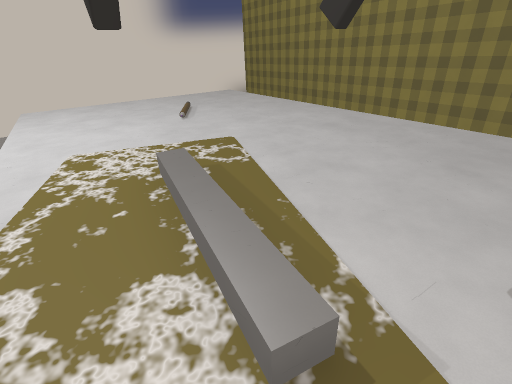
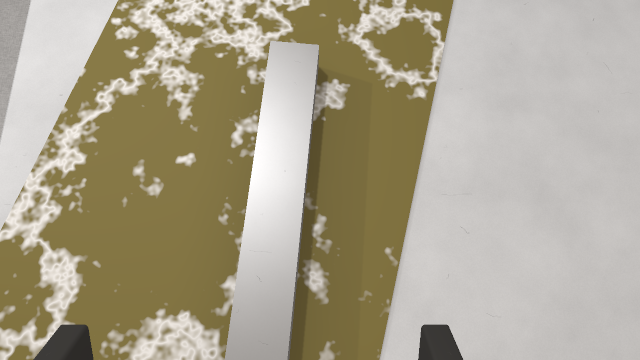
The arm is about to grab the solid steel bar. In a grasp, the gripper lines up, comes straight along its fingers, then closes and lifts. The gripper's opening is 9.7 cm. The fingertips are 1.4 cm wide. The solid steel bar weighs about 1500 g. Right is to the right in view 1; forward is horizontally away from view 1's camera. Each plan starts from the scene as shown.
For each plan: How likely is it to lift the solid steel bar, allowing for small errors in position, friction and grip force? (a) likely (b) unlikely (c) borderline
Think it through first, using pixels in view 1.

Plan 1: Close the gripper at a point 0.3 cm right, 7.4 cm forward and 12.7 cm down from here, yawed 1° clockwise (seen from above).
Open fingertips: (204, 215) and (301, 184)
Their height above the table: 0.7 cm
Way in: a finger hits the solid steel bar at (212, 210).
Answer: b

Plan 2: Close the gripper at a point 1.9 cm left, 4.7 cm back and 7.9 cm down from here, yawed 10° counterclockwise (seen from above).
Open fingertips: (57, 310) and (283, 198)
Their height above the table: 5.4 cm
Way in: clear.
Between the pads: nothing. They close 3.4 cm short of it.
Answer: b
